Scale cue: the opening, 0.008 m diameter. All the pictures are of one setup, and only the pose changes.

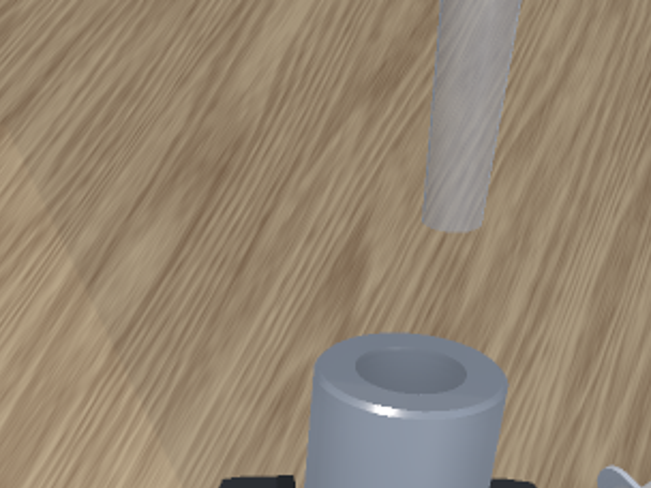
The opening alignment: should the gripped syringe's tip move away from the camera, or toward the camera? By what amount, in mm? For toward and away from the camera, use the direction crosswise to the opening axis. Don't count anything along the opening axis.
toward, 1 mm
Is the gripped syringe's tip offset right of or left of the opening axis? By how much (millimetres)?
right, 1 mm
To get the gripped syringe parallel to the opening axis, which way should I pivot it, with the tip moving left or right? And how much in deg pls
left, 1°
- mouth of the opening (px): (410, 369)

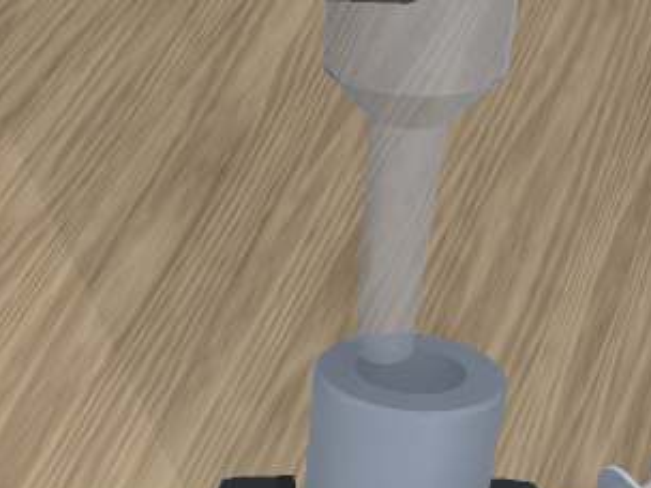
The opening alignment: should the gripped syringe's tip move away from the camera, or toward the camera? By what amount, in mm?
toward, 1 mm
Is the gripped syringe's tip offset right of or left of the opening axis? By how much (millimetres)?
left, 2 mm
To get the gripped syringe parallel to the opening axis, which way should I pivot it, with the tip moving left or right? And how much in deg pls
0°
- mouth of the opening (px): (410, 369)

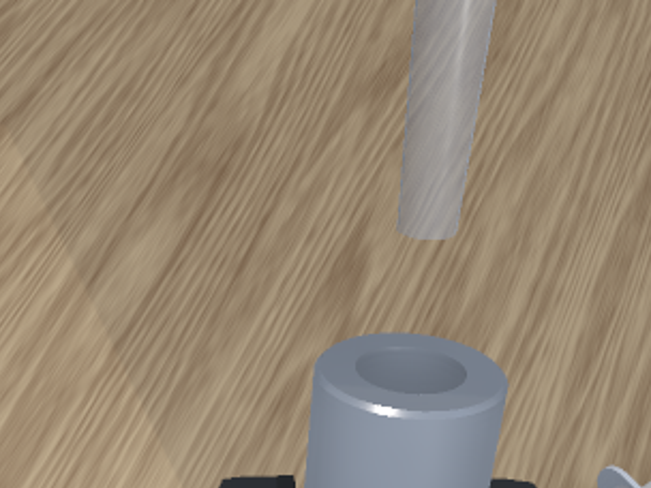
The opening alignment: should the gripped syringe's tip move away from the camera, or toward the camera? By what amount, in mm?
0 mm
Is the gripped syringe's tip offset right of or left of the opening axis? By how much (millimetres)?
0 mm
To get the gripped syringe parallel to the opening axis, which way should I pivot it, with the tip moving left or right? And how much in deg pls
0°
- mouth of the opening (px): (410, 369)

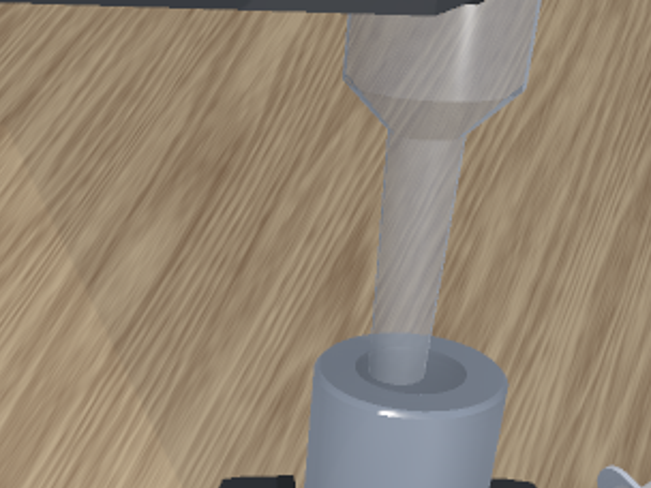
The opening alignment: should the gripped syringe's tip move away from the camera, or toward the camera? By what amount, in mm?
away, 1 mm
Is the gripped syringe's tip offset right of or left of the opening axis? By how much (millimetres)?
left, 1 mm
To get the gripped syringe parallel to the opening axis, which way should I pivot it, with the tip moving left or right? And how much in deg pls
0°
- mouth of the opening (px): (410, 369)

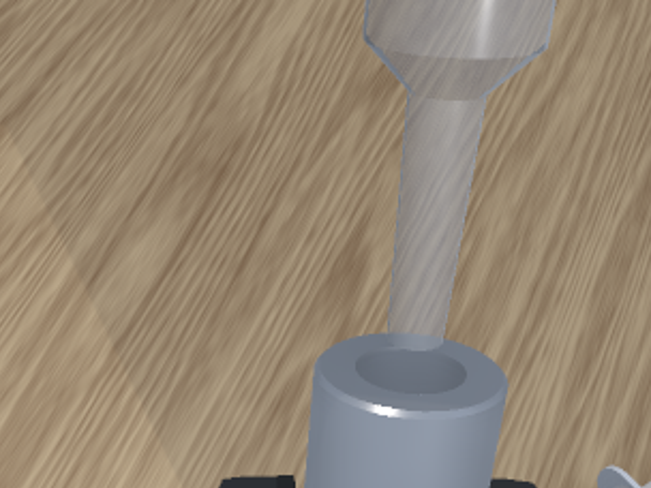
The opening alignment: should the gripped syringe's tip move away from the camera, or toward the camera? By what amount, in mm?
0 mm
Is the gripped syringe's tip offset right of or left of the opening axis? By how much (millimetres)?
0 mm
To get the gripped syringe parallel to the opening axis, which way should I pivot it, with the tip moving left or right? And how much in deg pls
0°
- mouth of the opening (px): (410, 369)

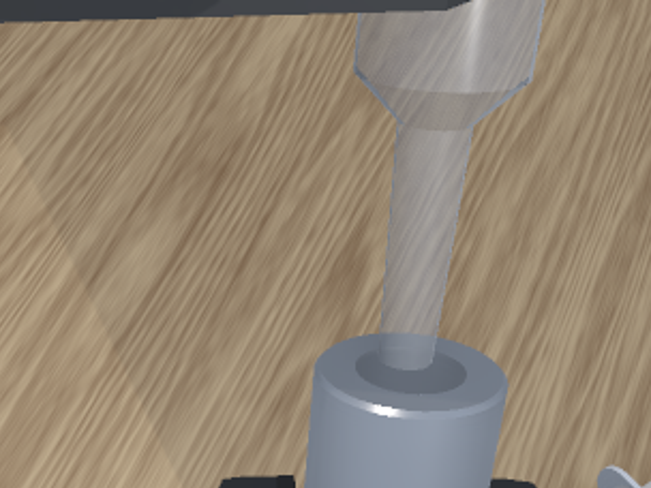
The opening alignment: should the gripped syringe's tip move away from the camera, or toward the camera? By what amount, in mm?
toward, 1 mm
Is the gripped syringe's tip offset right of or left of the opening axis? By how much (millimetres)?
0 mm
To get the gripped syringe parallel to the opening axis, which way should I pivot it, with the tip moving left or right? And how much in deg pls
0°
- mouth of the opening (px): (410, 369)

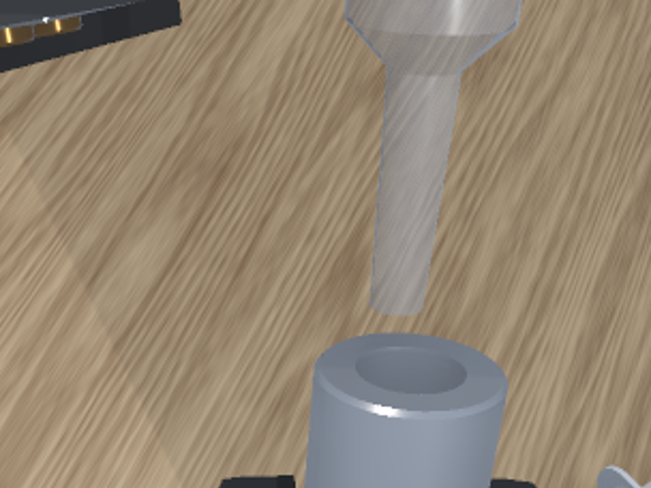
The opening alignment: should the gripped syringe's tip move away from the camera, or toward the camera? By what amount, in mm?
toward, 5 mm
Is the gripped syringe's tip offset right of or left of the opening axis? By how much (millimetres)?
left, 2 mm
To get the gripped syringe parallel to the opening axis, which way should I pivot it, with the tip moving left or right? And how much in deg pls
0°
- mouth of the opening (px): (410, 369)
